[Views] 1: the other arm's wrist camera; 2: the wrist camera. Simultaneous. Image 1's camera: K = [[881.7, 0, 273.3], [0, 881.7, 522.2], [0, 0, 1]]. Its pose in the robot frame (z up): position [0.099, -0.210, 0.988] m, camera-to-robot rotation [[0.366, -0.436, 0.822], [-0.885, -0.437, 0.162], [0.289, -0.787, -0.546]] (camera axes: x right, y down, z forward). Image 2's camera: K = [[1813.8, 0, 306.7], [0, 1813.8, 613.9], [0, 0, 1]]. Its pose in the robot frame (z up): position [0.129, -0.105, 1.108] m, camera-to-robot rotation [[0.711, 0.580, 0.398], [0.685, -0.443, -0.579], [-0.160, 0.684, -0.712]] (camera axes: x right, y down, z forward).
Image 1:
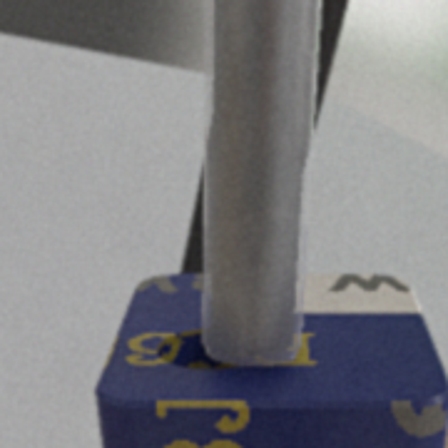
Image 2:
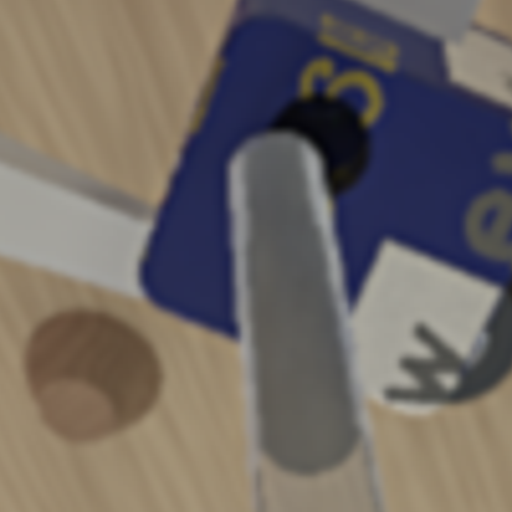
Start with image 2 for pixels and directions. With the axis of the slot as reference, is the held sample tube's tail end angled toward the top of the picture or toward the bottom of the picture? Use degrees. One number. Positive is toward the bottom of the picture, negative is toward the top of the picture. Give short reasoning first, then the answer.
Tip at (275,174)
50 mm back along its center line: (306,415)
If it were straight, that would be at (246,361)
The difference has a component of 54.5 px toward the bottom of the picture
At about 12.94 px/mm, that's 54.5 / 12.94 = 4.2 mm
Its tail end leans asin(4.2 / 50) = 5° that way, so its tip points toward the top of the picture
Answer: +5
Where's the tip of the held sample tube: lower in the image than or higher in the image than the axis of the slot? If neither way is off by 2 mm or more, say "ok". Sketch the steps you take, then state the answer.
Tip at (275,174), slot at (318,147)
Gap along the axis ≈ 0.6 mm
Pushed straight in, it lands at (275,172)
Its miss has a component of 25.9 px toward the bottom of the picture
Scale that way ≈ 10.41 px/mm
Offset = 25.9 / 10.41 = 2.5 mm
Answer: lower
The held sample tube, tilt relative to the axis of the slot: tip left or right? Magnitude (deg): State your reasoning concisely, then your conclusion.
Tip at (275,174)
50 mm back along its center line: (306,415)
If it were straight, that would be at (246,361)
The difference has a component of 59.6 px right
At about 13.81 px/mm, that's 59.6 / 13.81 = 4.3 mm
Its tail end leans asin(4.3 / 50) = 5° that way, so its tip points left
Answer: left, 5°
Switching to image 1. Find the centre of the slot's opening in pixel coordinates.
(211,348)
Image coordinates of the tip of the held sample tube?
(251,353)
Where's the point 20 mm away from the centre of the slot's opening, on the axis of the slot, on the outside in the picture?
(201,117)
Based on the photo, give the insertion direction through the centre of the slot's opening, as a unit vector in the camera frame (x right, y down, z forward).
[0.00, 0.84, 0.55]
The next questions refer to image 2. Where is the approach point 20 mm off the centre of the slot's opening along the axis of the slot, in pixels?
(313,206)
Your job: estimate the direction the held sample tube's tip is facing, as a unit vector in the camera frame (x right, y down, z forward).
[-0.06, -0.55, 0.83]
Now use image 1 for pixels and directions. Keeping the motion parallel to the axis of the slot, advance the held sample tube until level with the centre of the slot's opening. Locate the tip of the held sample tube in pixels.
(251,359)
